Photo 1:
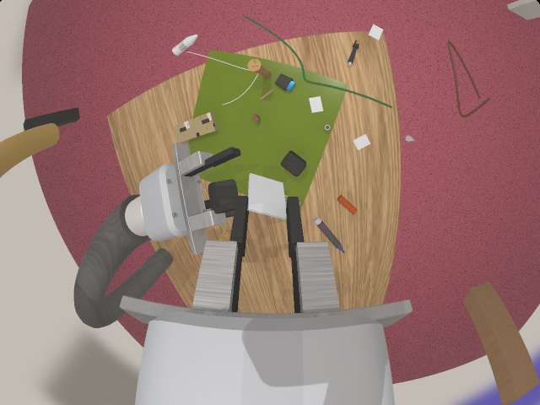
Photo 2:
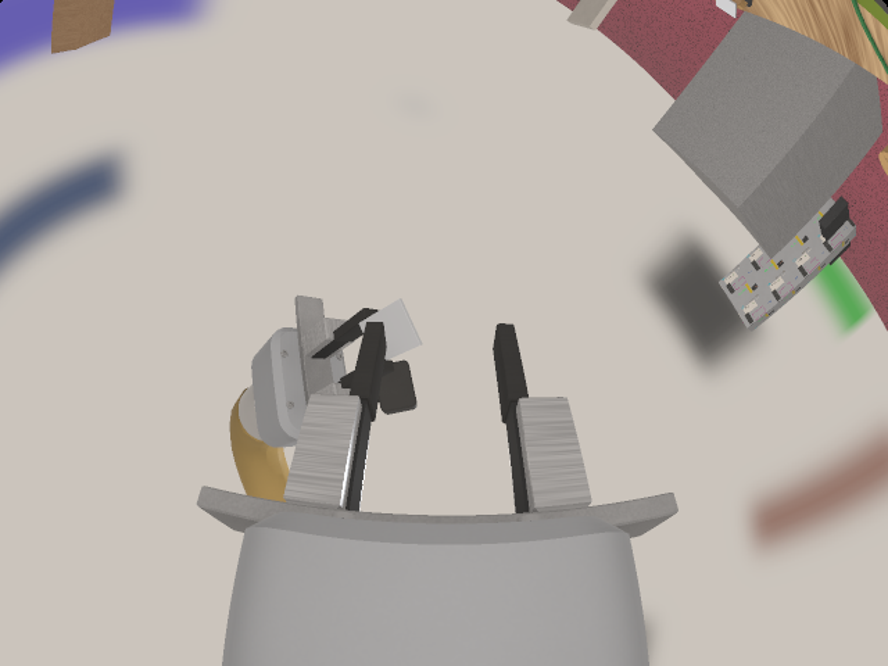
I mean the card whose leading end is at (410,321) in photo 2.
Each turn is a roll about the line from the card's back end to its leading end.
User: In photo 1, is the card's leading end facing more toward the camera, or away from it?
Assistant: Away
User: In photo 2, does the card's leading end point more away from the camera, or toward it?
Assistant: Toward
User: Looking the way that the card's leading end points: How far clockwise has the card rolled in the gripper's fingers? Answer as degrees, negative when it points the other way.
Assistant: 22
